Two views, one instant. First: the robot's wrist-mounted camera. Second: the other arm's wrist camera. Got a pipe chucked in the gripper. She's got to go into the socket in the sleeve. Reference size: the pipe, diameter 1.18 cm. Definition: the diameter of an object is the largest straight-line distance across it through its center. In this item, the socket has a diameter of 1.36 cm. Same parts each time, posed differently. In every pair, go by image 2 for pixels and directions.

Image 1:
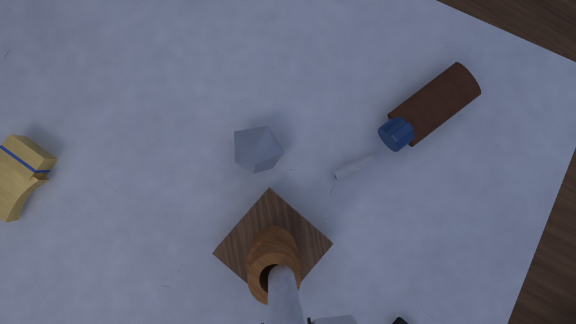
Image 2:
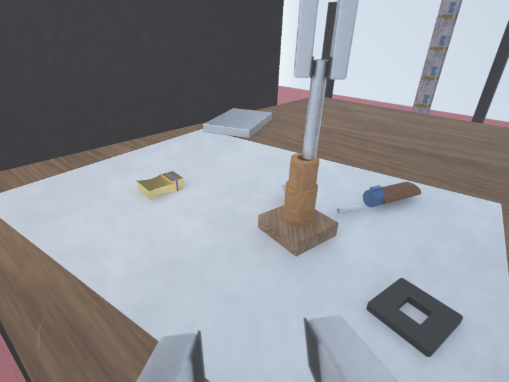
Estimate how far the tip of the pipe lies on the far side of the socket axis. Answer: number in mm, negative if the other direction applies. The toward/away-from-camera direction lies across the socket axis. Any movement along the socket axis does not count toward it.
0.8
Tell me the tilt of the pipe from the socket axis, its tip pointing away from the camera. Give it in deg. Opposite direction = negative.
0

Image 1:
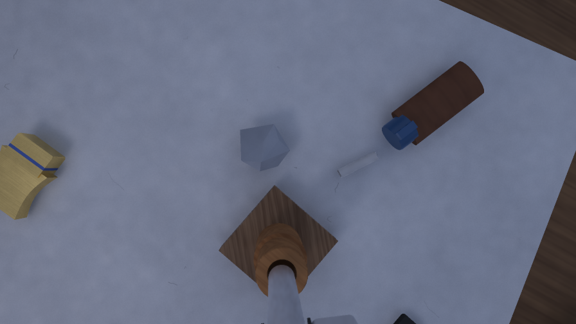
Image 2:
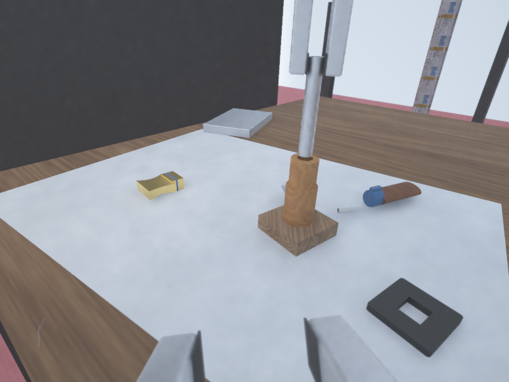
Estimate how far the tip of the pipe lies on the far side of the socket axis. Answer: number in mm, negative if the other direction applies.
-0.8
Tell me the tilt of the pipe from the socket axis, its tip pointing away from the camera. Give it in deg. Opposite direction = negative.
0

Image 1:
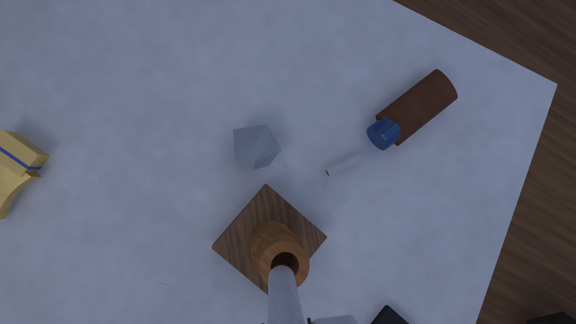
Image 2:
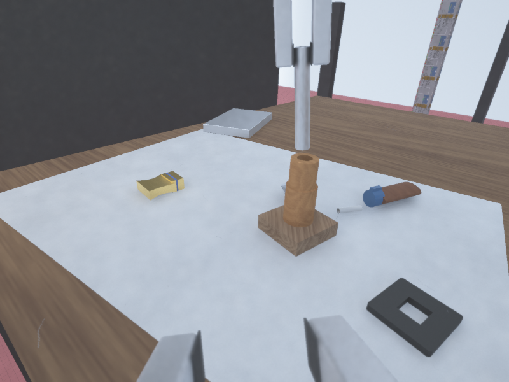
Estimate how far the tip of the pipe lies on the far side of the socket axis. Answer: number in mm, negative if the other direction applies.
-2.8

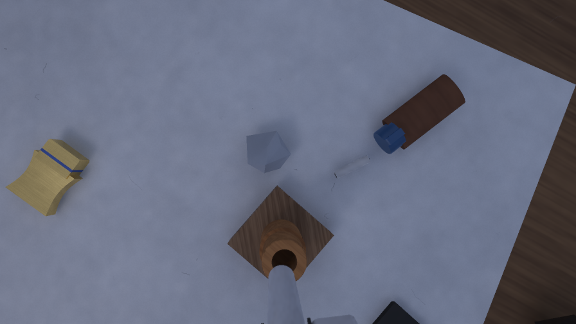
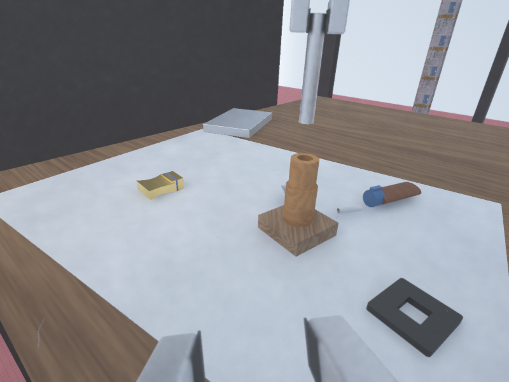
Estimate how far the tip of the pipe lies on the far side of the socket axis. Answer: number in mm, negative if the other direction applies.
0.6
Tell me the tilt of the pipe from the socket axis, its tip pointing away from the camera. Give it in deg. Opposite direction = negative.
0
